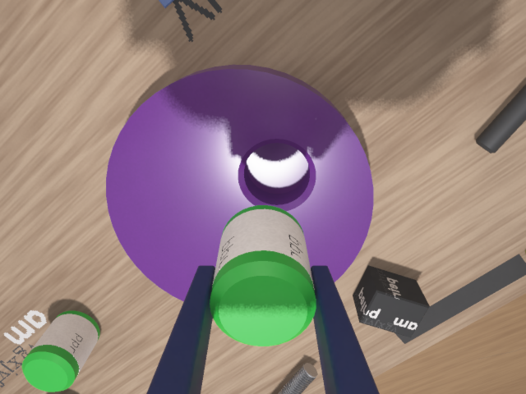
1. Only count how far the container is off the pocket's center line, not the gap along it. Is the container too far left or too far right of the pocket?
left
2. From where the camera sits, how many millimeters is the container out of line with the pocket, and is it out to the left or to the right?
3.0 mm, to the left
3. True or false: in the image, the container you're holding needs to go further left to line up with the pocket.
False
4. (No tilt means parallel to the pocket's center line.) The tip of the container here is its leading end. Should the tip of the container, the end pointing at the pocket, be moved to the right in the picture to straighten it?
Yes
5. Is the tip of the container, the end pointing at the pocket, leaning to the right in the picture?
No
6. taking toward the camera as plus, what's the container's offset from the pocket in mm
-3.2 mm
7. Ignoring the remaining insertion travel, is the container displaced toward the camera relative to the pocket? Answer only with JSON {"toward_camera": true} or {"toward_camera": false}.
{"toward_camera": false}
